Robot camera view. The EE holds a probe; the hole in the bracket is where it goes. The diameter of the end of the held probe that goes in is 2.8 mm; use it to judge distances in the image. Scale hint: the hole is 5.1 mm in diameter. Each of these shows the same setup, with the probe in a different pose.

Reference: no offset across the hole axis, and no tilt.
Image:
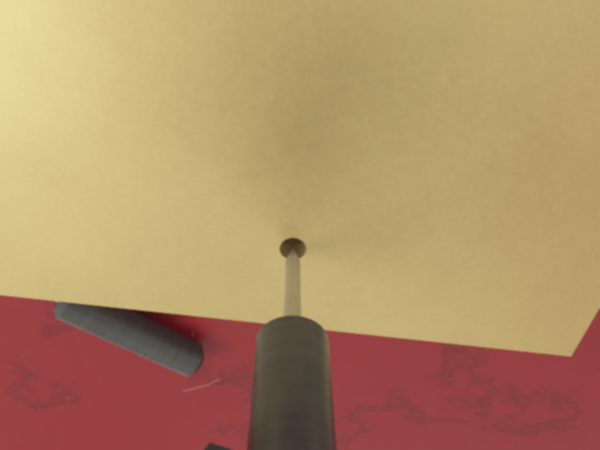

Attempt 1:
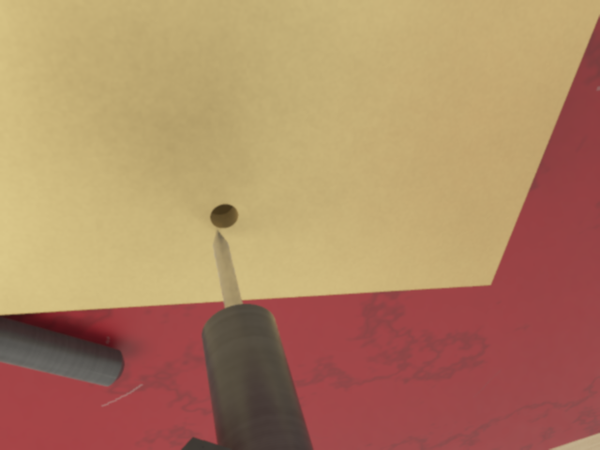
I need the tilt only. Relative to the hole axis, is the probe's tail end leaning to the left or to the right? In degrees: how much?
left, 2°
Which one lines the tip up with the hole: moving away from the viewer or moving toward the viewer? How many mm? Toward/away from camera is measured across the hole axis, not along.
toward, 2.5 mm
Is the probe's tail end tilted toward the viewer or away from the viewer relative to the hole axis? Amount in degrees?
away, 4°
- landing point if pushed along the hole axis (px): [217, 230]

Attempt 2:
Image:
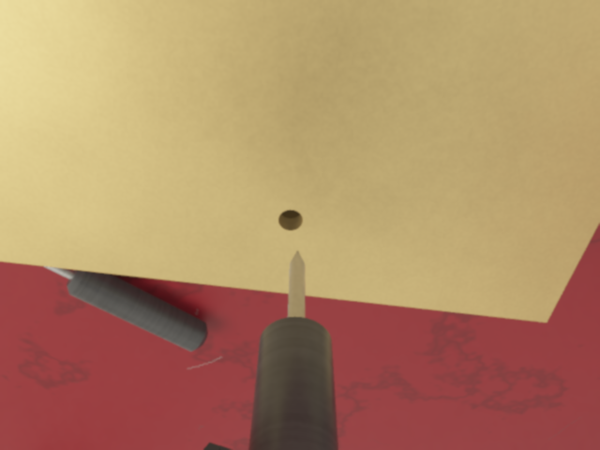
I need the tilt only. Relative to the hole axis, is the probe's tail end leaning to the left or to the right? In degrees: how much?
left, 1°
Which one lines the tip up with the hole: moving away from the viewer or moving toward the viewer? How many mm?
away, 0.2 mm
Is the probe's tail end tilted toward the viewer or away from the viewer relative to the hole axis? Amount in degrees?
0°
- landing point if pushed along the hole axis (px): [297, 219]

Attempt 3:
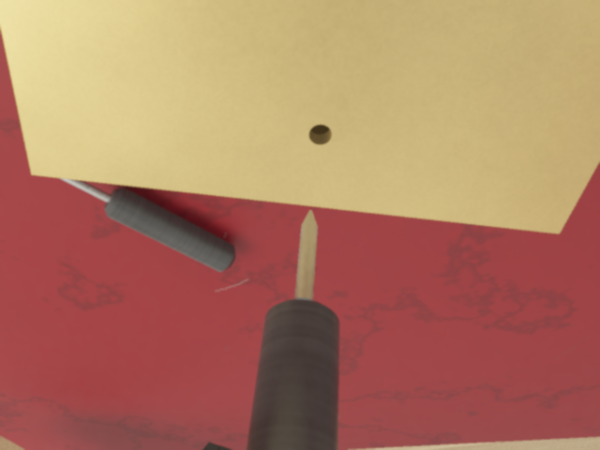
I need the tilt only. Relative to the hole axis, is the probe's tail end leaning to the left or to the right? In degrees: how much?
left, 4°
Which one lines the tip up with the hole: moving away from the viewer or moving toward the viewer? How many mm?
away, 0.6 mm
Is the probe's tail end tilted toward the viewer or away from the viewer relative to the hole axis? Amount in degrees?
away, 5°
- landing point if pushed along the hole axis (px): [309, 132]

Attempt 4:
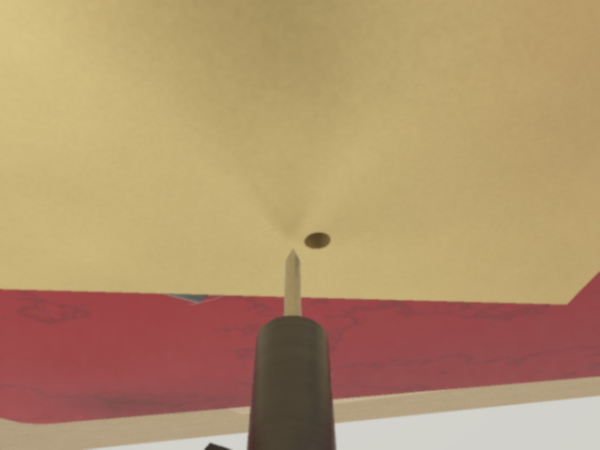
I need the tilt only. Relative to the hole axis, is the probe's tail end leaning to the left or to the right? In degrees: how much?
left, 2°
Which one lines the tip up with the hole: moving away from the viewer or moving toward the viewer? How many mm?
toward, 0.1 mm
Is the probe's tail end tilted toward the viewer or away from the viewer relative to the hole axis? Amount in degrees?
toward, 17°
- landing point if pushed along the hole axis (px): [292, 243]

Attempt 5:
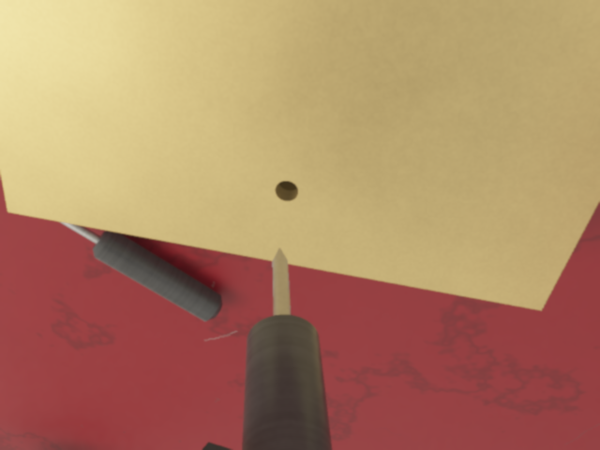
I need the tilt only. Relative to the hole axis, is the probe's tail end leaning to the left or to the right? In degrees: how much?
right, 9°
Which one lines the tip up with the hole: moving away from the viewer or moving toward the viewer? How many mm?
toward, 1.2 mm
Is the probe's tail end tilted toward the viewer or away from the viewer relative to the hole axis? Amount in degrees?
toward, 2°
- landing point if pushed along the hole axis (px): [292, 197]

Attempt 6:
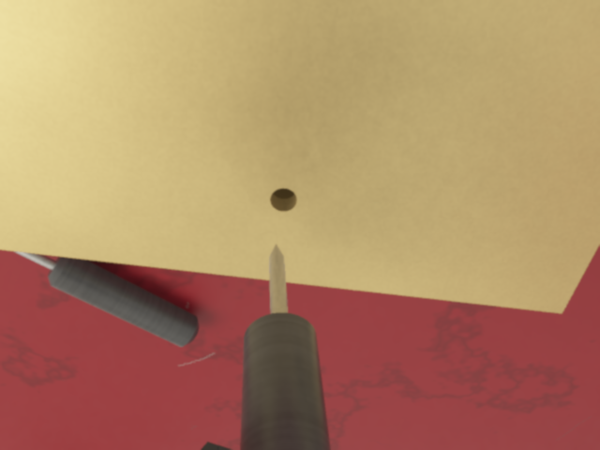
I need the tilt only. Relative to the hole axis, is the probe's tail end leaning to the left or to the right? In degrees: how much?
right, 3°
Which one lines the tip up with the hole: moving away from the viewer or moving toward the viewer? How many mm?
toward, 6.6 mm
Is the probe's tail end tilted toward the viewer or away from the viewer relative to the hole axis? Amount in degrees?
away, 1°
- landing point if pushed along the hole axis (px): [276, 229]
